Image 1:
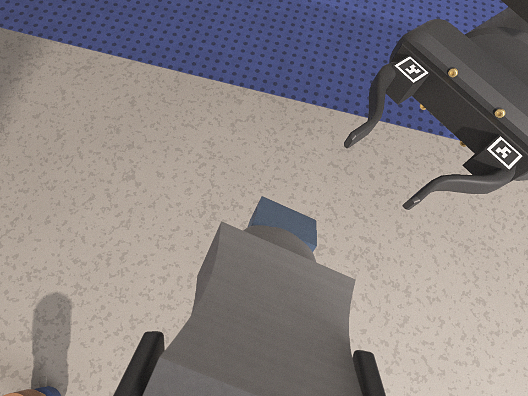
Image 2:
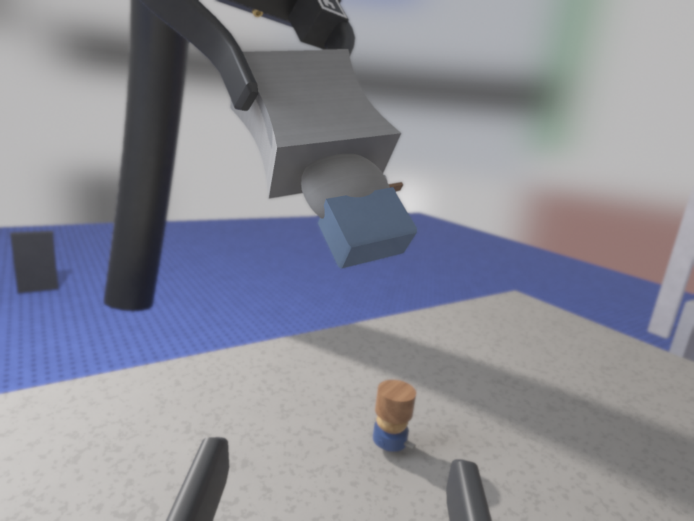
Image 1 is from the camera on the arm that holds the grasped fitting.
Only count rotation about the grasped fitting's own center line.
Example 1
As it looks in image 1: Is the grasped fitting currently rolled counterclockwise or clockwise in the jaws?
clockwise
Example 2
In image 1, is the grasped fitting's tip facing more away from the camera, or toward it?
away
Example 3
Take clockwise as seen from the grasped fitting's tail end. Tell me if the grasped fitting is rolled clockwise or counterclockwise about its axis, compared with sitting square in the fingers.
clockwise
